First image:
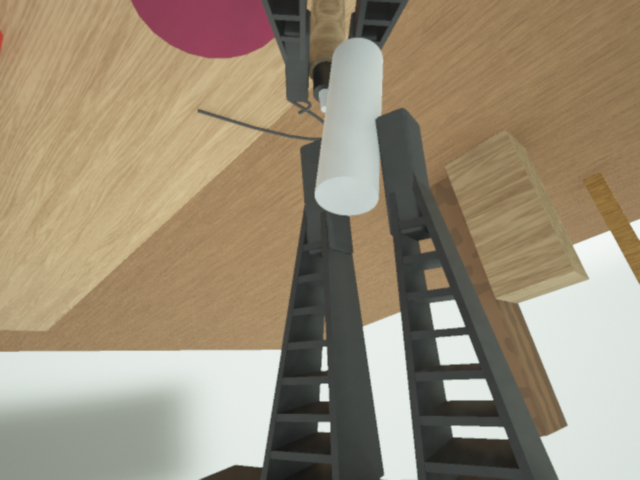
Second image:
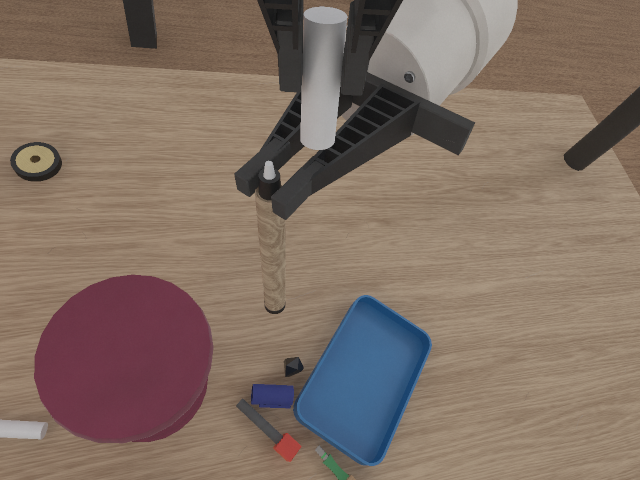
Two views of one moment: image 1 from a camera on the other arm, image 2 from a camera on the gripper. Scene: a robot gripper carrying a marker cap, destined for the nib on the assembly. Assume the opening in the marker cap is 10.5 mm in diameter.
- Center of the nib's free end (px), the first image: (325, 109)
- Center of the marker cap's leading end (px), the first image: (357, 60)
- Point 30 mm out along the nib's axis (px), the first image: (323, 191)
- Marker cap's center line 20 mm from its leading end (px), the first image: (353, 113)
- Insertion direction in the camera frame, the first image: [0.03, -0.90, 0.44]
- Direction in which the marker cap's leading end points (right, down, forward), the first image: [0.10, -0.85, 0.51]
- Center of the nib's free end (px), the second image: (268, 163)
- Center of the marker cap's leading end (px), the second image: (317, 140)
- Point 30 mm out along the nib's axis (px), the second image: (265, 93)
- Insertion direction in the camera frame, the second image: [-0.07, 0.57, 0.82]
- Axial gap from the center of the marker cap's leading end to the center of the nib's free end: 0.002 m
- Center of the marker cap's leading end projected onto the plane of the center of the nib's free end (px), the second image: (317, 143)
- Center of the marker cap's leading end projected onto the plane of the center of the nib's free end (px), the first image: (357, 56)

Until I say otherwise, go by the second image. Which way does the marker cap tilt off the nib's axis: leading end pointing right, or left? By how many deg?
0.5° right

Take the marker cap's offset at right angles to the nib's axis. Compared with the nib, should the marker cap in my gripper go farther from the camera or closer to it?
It should go closer to the camera.

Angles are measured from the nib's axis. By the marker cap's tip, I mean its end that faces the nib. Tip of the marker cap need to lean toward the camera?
No

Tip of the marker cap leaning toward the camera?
Yes

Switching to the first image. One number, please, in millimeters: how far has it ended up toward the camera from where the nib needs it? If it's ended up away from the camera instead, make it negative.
+20 mm

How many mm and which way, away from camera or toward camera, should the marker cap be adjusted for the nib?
20 mm away from the camera.

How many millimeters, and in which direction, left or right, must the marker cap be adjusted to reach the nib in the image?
9 mm, left

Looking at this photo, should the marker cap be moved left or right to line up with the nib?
It should be moved left.

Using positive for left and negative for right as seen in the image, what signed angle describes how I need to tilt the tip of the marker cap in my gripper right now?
3.9°

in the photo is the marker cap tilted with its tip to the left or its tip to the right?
right

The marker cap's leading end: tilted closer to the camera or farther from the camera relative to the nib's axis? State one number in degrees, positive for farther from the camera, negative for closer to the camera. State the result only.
+5.2

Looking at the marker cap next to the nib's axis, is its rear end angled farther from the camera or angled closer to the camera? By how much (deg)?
5.2° closer
